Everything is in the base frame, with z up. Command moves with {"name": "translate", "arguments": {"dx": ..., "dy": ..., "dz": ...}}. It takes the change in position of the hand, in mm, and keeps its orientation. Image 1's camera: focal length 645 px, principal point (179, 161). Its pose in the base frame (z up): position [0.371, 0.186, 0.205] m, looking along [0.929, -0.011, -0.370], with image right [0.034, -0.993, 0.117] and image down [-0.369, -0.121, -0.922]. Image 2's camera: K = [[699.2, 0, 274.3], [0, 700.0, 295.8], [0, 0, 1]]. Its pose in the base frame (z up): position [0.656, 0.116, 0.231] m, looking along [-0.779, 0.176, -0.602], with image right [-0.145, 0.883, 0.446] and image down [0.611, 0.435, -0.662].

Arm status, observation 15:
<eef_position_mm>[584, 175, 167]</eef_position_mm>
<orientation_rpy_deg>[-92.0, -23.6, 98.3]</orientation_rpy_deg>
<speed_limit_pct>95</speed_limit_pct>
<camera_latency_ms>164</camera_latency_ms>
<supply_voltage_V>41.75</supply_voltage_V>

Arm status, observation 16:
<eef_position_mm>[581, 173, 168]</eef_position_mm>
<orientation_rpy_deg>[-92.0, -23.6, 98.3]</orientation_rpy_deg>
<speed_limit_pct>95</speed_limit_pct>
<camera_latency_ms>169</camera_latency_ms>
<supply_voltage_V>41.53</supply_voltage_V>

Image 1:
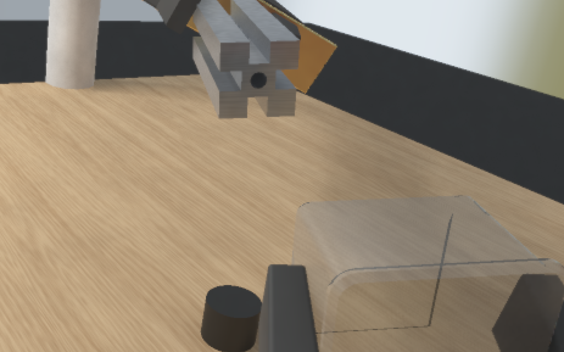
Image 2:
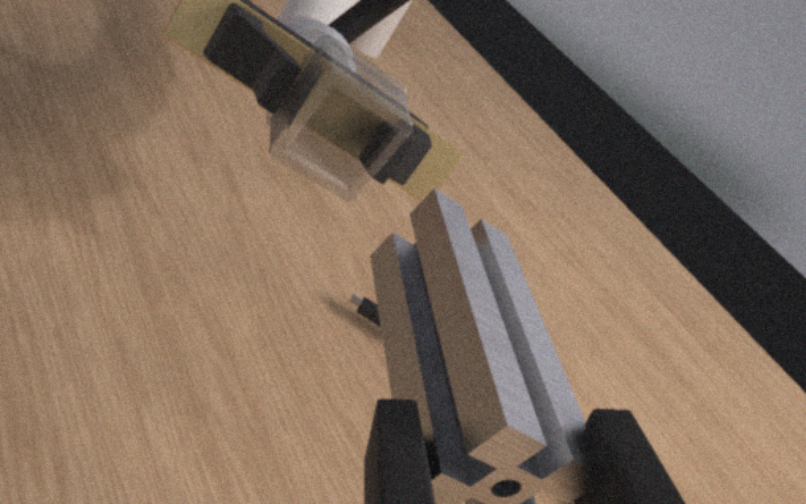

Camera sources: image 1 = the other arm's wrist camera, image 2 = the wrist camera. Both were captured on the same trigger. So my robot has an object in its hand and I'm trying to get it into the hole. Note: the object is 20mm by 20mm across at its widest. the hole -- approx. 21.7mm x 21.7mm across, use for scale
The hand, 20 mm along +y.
{"name": "translate", "arguments": {"dx": 0, "dy": 20, "dz": 0}}

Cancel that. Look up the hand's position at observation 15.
[584, 175, 167]
